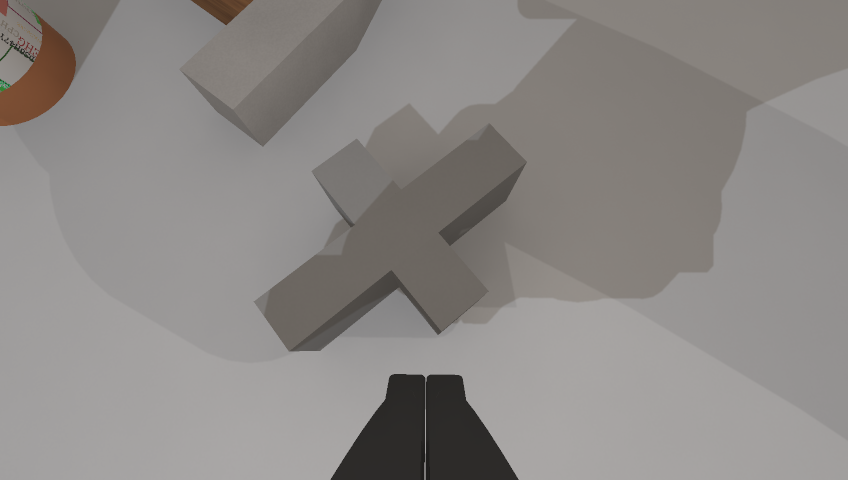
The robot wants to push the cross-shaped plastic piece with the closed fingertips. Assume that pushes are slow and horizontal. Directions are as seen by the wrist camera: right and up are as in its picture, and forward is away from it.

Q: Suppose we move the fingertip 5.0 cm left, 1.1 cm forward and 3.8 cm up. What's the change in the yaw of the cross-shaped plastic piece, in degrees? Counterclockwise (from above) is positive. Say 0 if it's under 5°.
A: -42
